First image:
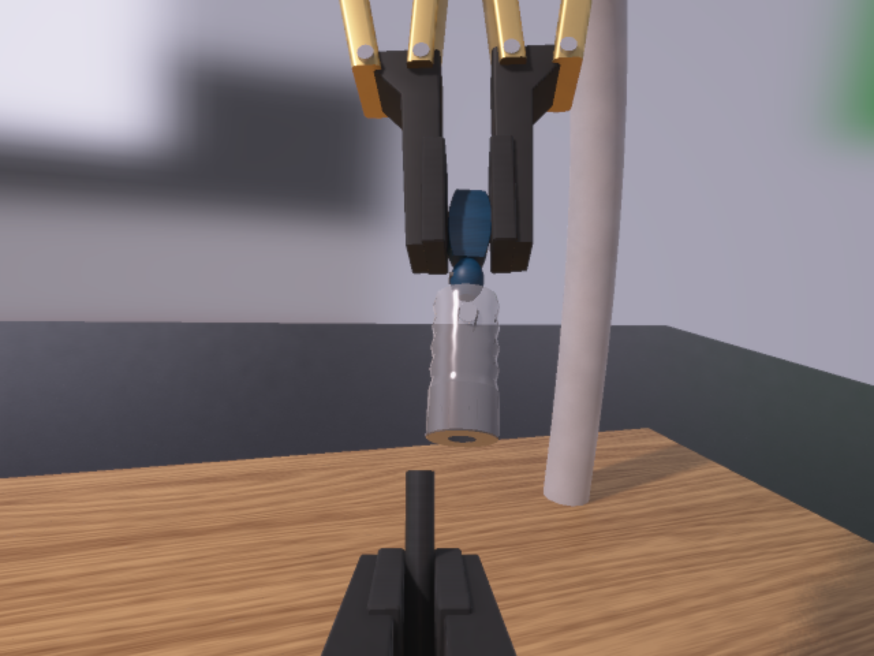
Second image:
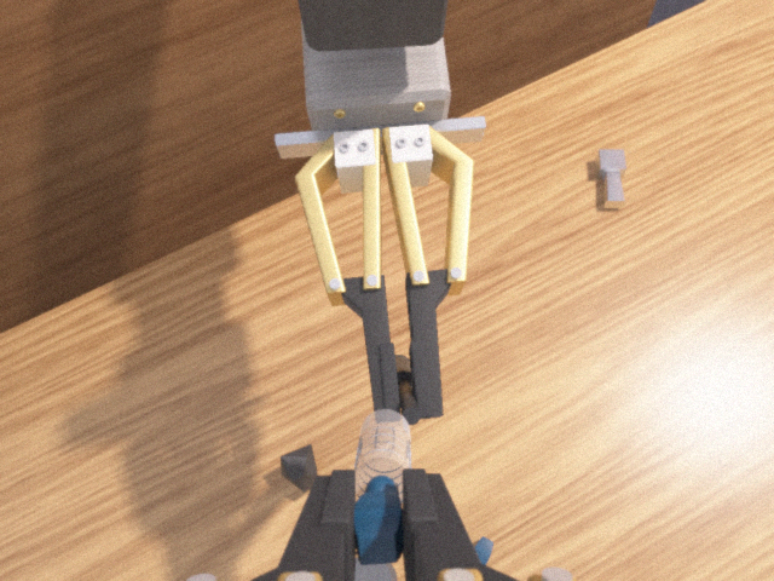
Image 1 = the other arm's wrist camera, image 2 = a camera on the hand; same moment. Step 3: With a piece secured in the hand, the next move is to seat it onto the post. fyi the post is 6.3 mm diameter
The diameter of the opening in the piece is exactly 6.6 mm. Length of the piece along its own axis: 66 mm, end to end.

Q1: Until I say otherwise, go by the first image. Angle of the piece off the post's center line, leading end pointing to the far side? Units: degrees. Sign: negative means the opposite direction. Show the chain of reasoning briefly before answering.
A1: Leading end at (462, 439)
50 mm back along its center line: (468, 248)
If it were straight, that would be at (459, 238)
The difference has a component of 9.3 px to the far side
At about 1.65 px/mm, that's 9.3 / 1.65 = 5.6 mm
Its tail end leans asin(5.6 / 50) = 6° that way, so its leading end points to the near side
=> -6
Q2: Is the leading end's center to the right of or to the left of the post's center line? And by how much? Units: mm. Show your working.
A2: Leading end at (462, 439), post at (420, 471)
Gap along the axis ≈ 7.3 mm
Pushed straight on, it lands at (462, 472)
Its miss has a component of 42.1 px right
Scale that way ≈ 4.5 px/mm
Offset = 42.1 / 4.5 = 9.4 mm
=> 9.4 mm right
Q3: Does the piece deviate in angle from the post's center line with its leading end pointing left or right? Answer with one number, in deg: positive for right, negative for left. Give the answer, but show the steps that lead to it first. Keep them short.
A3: Leading end at (462, 439)
50 mm back along its center line: (468, 248)
If it were straight, that would be at (459, 238)
The difference has a component of 9.2 px right
At about 3.92 px/mm, that's 9.2 / 3.92 = 2.3 mm
Its tail end leans asin(2.3 / 50) = 3° that way, so its leading end points left
=> -3
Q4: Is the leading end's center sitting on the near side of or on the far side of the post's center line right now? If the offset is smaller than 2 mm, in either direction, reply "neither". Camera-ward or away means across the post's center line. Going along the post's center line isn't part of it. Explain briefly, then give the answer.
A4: The first image: leading end at (462, 439), post at (420, 471)
The second image: leading end at (385, 432), post at (411, 416)
Let g be the gap along the axis, d the offset away from the first image's camera, and s the offset to the right in the first image
s ≈ 9.4 mm
In the first image it looks 7.1 mm out along the axis: 1.0 g - 0.07 d = 7.1
In the second image it looks 3.1 mm out along the axis: 0.25 g + 0.95 d - 0.18 s = 3.1
Solving: g = 7.3 mm, d = 3.1 mm
=> Far side
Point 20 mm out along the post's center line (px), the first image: (421, 381)
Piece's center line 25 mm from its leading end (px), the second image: (383, 466)
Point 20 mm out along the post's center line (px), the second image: (415, 432)
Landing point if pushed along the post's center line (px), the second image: (384, 426)
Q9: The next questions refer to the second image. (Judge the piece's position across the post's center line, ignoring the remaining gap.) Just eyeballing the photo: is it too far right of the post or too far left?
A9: It's too far left.
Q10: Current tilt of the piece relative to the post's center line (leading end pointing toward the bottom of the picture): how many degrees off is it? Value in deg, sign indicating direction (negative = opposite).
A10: -7
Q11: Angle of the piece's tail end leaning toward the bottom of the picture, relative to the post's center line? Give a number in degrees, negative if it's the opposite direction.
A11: 7
